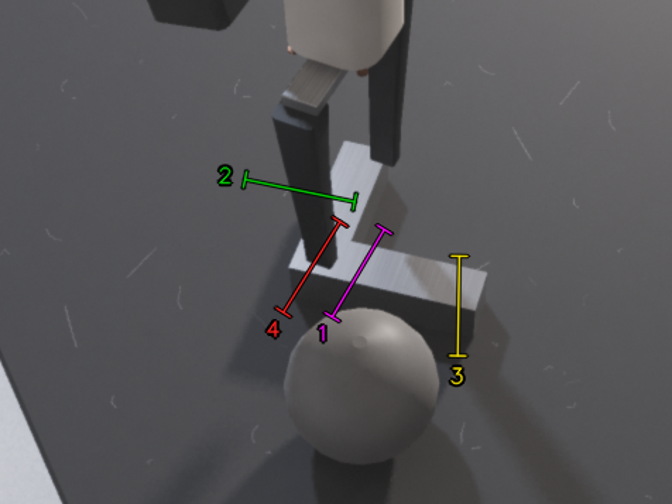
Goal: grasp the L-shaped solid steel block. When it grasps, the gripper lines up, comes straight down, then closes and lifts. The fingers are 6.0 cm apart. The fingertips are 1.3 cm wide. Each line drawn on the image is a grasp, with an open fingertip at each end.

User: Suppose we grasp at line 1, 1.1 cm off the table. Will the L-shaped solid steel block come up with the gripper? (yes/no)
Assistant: yes
